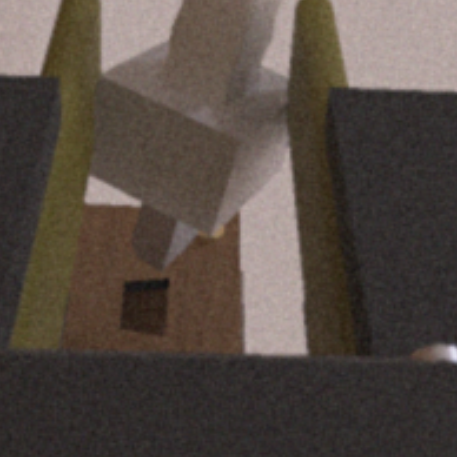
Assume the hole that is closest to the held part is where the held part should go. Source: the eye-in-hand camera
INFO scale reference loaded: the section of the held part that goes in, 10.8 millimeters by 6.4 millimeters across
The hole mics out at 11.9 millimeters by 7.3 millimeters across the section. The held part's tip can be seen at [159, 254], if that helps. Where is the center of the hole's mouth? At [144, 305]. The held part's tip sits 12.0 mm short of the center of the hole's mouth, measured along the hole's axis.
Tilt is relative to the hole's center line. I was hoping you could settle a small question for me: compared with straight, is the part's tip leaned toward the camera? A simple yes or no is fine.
Yes
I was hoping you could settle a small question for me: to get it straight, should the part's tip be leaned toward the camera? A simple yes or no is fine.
No
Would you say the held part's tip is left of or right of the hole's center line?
right
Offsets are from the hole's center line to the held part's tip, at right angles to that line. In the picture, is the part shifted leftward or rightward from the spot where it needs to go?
It's shifted rightward.
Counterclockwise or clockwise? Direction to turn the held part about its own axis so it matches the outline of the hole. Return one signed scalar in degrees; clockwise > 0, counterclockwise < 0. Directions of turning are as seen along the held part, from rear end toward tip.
-27.7
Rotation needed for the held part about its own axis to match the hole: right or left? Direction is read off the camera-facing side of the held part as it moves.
right
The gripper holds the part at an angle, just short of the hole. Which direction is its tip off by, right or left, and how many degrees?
Left, 11.0 degrees
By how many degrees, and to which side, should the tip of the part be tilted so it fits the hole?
11.0° to the right
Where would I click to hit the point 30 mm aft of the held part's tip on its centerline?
[209, 80]
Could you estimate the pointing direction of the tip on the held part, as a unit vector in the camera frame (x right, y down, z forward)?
[-0.27, 0.89, 0.36]
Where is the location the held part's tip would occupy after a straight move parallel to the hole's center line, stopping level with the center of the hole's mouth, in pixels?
[155, 306]
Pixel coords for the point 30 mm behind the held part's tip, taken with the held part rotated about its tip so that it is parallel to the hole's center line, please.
[168, 99]
